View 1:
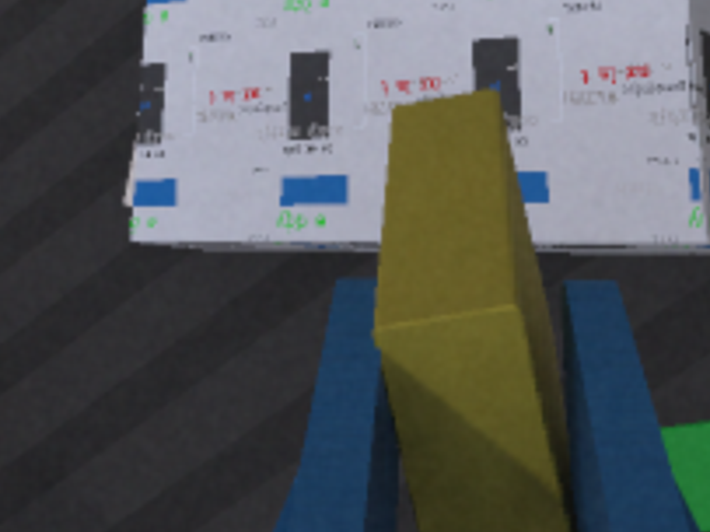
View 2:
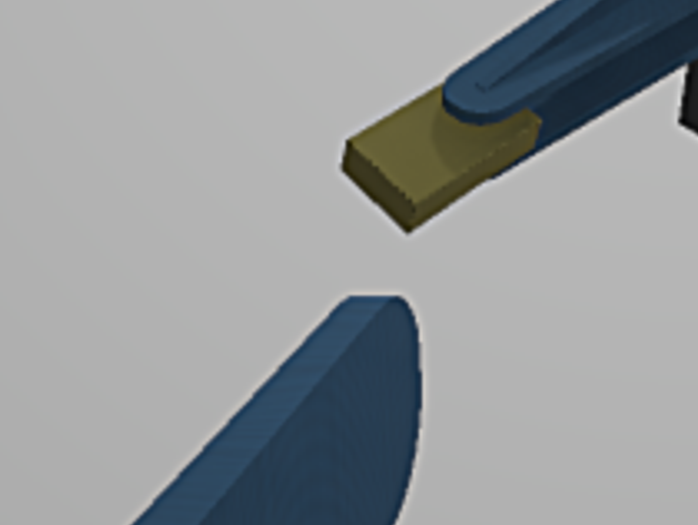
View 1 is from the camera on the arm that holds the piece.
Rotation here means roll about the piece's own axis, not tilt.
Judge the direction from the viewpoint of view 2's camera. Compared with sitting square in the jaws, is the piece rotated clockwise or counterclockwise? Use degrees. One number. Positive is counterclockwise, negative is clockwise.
-10
